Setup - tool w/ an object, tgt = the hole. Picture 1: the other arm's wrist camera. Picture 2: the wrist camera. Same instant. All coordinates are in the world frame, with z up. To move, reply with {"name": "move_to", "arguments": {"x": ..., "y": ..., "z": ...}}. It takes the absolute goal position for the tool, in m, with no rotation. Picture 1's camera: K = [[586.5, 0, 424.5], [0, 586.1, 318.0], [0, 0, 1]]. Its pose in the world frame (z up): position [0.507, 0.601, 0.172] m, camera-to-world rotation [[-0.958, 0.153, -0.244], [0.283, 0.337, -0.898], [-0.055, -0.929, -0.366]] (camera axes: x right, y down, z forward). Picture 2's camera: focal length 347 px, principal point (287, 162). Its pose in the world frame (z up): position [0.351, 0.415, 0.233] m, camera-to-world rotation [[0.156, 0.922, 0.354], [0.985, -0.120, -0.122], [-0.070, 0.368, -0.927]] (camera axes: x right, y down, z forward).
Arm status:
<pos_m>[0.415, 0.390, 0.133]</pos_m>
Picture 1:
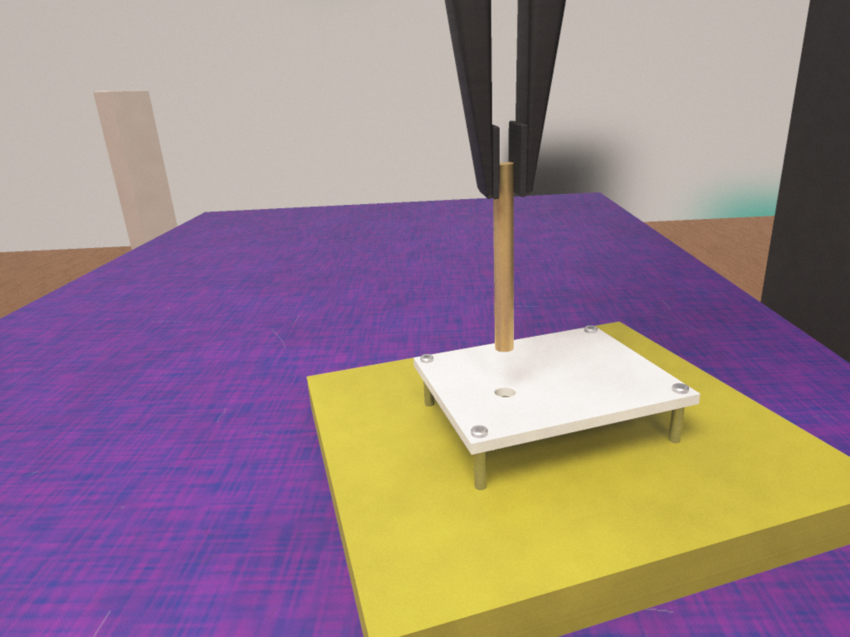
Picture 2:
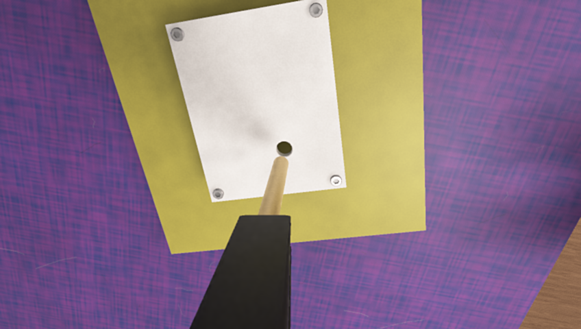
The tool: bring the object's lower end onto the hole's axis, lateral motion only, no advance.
{"name": "move_to", "arguments": {"x": 0.415, "y": 0.390, "z": 0.133}}
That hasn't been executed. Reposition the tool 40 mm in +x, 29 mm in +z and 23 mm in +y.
{"name": "move_to", "arguments": {"x": 0.455, "y": 0.413, "z": 0.162}}
